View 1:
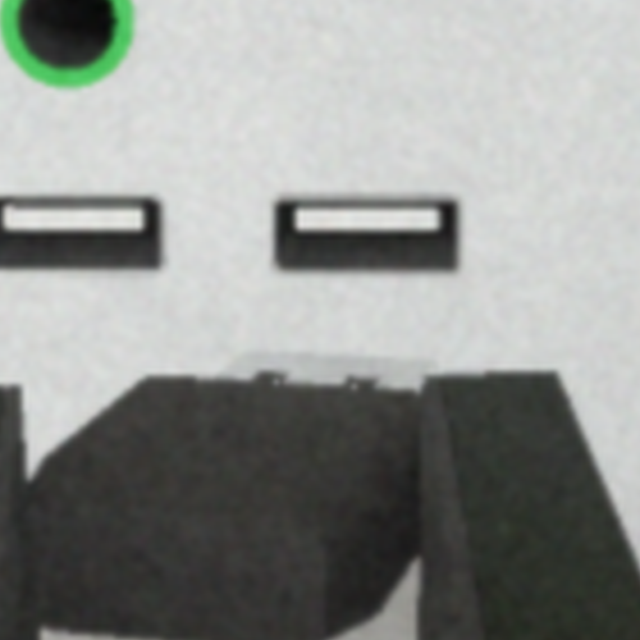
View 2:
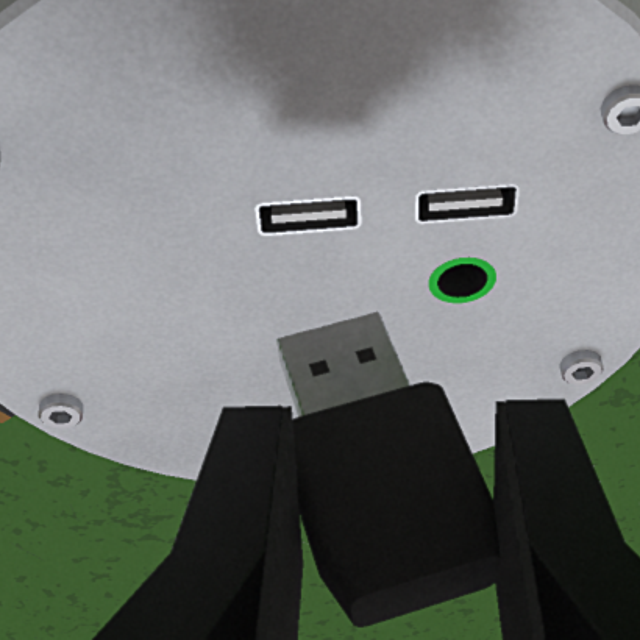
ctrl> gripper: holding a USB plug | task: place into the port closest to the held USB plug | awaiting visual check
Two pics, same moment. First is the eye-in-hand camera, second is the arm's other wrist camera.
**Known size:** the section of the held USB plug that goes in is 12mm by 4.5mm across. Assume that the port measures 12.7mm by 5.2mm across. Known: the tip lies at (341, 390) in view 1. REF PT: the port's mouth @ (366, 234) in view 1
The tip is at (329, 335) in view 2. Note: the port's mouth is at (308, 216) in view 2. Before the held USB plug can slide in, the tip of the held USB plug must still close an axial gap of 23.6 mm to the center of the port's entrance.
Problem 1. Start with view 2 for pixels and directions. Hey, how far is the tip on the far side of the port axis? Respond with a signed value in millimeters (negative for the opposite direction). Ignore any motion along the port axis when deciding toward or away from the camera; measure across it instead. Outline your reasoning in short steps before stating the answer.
View 2: tip at (329, 335), port at (308, 216)
View 1: tip at (341, 390), port at (366, 234)
Let g be the gap along the axis, d the offset away from view 2's camera, and s the offset to the right in view 2
s ≈ 1.2 mm
In view 2 it looks 13.6 mm out along the axis: 0.71 g + 0.71 d = 13.6
In view 1 it looks 9.3 mm out along the axis: 0.21 g - 0.98 d + 0.07 s = 9.3
Solving: g = 23.5 mm, d = -4.4 mm
So: -4.4
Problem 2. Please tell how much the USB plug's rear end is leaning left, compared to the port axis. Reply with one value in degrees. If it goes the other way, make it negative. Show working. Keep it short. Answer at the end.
Tip at (329, 335)
30 mm back along its center line: (417, 566)
If it were straight, that would be at (349, 579)
The difference has a component of 68.5 px right
At about 10.43 px/mm, that's 68.5 / 10.43 = 6.6 mm
Its rear end leans asin(6.6 / 30) = 13° that way, so its tip points left
So: -13
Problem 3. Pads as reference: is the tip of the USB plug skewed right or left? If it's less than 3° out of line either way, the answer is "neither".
Left
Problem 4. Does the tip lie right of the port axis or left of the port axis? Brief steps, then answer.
Tip at (329, 335), port at (308, 216)
Gap along the axis ≈ 23.6 mm
Pushed straight in, it lands at (316, 190)
Its miss has a component of 9.8 px right
Scale that way ≈ 7.84 px/mm
Offset = 9.8 / 7.84 = 1.3 mm
So: Right
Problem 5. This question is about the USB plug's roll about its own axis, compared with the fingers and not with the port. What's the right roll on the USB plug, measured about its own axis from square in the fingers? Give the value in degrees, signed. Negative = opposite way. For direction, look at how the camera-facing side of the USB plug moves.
0
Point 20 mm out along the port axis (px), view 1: (362, 304)
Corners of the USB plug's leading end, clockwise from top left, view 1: (243, 348), (440, 359), (441, 433), (245, 420)
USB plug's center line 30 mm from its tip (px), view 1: (186, 557)
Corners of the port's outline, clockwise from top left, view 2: (257, 205), (357, 197), (358, 226), (261, 233)
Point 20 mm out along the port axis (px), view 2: (318, 336)
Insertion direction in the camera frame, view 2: [-0.09, -0.72, 0.68]
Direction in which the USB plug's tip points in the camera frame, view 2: [-0.31, -0.69, 0.65]
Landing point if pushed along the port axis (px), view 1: (349, 296)
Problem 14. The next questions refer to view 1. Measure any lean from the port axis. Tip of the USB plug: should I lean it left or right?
Left.
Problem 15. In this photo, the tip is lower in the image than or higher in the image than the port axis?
Lower
